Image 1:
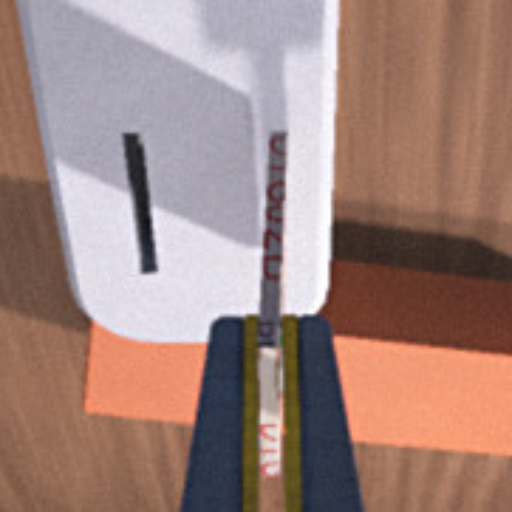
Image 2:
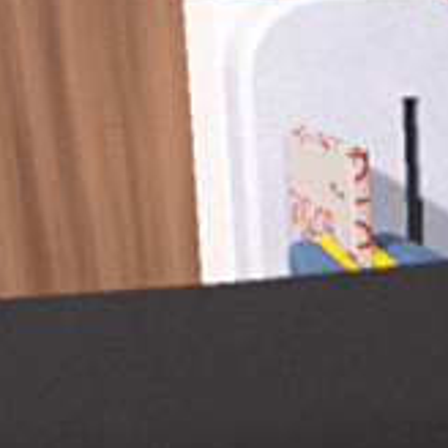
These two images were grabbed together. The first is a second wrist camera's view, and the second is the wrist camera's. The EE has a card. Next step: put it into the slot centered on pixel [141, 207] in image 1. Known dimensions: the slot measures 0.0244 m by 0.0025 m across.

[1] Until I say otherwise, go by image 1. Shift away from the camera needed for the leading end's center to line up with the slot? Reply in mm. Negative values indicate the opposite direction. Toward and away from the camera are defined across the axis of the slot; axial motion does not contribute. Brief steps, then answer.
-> Image 1: leading end at (279, 203), slot at (141, 207)
Image 2: leading end at (297, 212), slot at (413, 181)
Let g be the gap along the axis, d the offset away from image 1's camera, and s the offset to the right in image 1
s ≈ 17.3 mm
In image 1 it looks -2.3 mm out along the axis: 0.69 g + 0.72 d - 0.06 s = -2.3
In image 2 it looks 11.7 mm across the axis (down is positive): -0.87 d + 0.49 s = 11.7
Solving: g = 2.0 mm, d = -3.7 mm
=> 3.7
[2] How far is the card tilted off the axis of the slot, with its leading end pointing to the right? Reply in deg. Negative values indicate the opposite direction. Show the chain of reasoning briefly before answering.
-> Leading end at (279, 203)
30 mm back along its center line: (269, 402)
If it were straight, that would be at (282, 397)
The difference has a component of 12.7 px to the left
At about 9.42 px/mm, that's 12.7 / 9.42 = 1.3 mm
Its tail end leans asin(1.3 / 30) = 2° that way, so its leading end points to the right
=> 2
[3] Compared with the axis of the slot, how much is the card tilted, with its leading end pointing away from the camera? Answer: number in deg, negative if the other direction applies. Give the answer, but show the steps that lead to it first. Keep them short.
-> Leading end at (279, 203)
30 mm back along its center line: (269, 402)
If it were straight, that would be at (282, 397)
The difference has a component of 5.5 px further from the camera
At about 5.72 px/mm, that's 5.5 / 5.72 = 1.0 mm
Its tail end leans asin(1.0 / 30) = 2° that way, so its leading end points nearer to the camera
=> -2
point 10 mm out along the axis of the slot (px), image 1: (135, 264)
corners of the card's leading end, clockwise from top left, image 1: (269, 130), (288, 130), (287, 269), (271, 268)
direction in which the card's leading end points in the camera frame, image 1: [0.05, -0.76, 0.65]
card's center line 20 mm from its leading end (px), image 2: (335, 238)
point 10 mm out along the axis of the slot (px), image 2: (435, 194)
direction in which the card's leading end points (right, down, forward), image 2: [-0.07, -0.04, 1.00]
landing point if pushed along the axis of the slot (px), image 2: (295, 209)
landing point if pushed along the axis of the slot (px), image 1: (278, 192)
